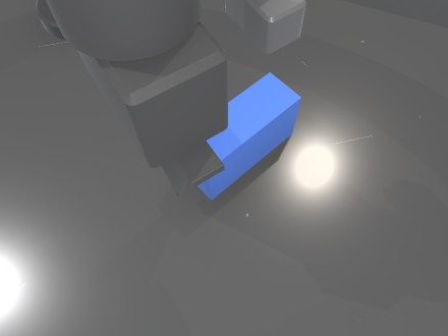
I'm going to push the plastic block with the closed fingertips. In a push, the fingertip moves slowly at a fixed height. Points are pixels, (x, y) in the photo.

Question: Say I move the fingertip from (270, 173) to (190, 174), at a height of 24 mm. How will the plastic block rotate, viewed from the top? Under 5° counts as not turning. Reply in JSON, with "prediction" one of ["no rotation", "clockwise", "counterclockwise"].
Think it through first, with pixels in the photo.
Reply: In the photo, it goes mostly left.
The center of mass is at (240, 136).
The push's line passes below the center of mass.
Pushing left, below the center of mass, turns it clockwise.
Answer: {"prediction": "clockwise"}
